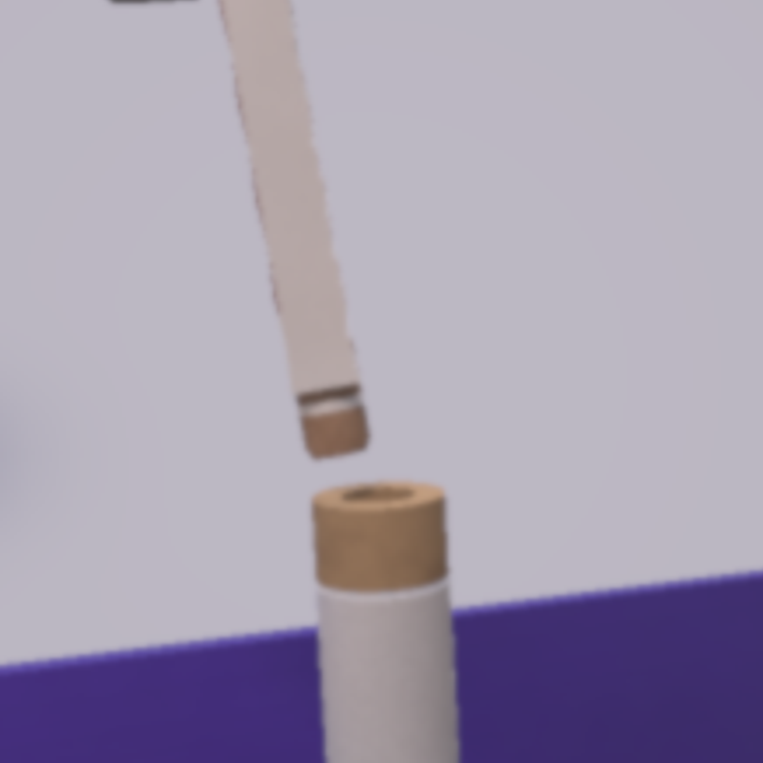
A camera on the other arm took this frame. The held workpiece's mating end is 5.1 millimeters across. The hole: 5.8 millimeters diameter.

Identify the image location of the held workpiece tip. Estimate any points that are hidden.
(340,454)
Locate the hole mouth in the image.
(378,494)
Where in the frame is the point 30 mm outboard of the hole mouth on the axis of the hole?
(356,102)
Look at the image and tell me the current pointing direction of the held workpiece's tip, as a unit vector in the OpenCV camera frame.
[0.18, 0.98, 0.05]
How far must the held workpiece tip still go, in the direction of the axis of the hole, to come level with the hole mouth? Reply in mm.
3.3 mm
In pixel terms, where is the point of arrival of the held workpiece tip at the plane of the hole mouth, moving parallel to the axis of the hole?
(342,496)
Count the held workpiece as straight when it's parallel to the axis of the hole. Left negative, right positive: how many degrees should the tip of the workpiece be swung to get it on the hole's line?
-7°
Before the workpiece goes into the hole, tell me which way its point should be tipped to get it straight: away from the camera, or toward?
Away
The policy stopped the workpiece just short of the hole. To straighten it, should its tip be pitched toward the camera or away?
Its tip should be pitched away from the camera.
